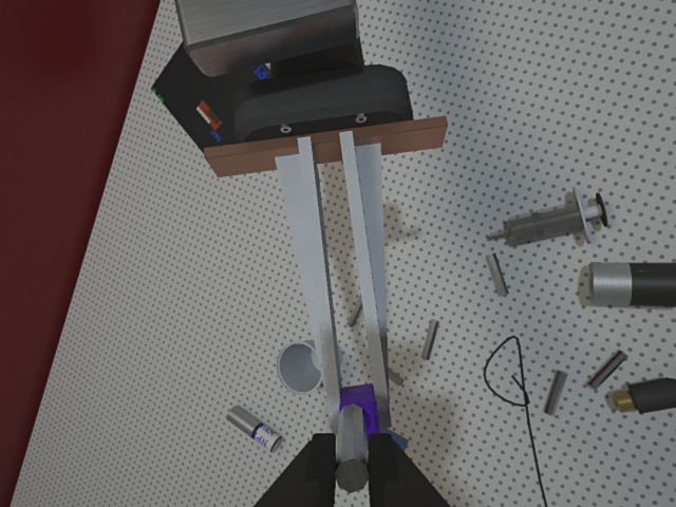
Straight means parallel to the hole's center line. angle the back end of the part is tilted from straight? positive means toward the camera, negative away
-3°

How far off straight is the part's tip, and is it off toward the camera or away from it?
3°, toward the camera

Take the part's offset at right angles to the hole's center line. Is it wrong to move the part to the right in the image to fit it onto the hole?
No

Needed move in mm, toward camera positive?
-5.3 mm

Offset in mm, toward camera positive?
5.3 mm
